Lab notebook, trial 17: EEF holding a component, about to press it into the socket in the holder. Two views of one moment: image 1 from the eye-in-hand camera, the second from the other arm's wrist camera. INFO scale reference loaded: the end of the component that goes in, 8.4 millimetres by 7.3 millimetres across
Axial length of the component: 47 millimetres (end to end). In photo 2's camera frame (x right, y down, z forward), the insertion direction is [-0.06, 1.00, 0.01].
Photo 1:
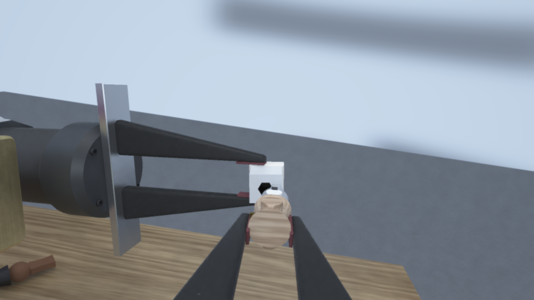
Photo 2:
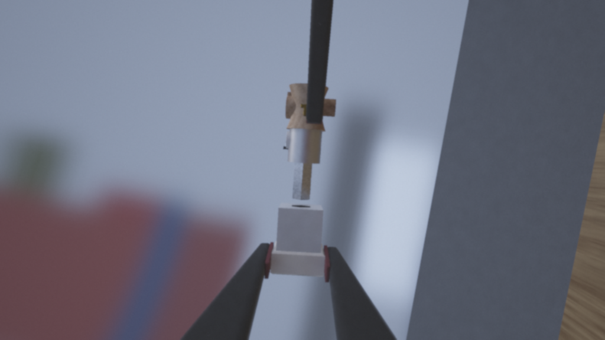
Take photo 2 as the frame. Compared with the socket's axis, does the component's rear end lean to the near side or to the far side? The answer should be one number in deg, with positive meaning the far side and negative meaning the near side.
-3
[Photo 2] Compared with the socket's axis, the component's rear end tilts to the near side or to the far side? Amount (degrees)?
3 degrees to the near side
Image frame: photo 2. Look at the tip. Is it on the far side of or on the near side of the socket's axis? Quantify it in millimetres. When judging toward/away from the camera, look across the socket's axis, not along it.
6.1 mm to the far side
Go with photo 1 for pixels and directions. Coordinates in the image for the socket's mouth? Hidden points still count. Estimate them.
[265, 189]
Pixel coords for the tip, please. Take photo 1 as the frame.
[276, 190]
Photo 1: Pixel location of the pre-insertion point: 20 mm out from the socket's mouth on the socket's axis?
[263, 201]
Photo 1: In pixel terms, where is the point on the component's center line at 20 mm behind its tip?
[273, 203]
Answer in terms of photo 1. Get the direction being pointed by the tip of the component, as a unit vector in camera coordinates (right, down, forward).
[0.09, -0.20, 0.98]
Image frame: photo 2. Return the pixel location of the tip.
[301, 198]
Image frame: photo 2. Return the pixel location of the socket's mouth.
[301, 206]
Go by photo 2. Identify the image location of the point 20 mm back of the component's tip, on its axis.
[304, 151]
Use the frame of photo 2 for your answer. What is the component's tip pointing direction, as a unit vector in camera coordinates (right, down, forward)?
[-0.07, 1.00, 0.06]
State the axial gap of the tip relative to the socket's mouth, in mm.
2.6
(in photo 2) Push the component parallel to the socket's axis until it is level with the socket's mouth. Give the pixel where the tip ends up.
[300, 204]
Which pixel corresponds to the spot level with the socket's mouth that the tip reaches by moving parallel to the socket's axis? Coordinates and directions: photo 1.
[276, 188]
